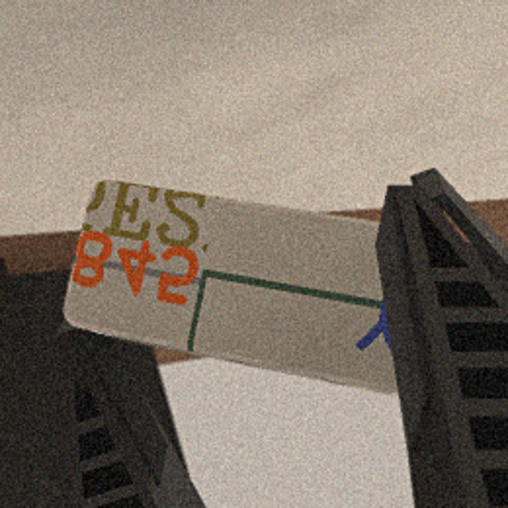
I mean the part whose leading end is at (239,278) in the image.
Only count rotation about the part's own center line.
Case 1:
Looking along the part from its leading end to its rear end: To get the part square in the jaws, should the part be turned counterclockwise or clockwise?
Counterclockwise
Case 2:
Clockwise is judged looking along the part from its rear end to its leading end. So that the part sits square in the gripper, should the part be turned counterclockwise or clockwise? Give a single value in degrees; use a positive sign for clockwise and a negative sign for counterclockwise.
30
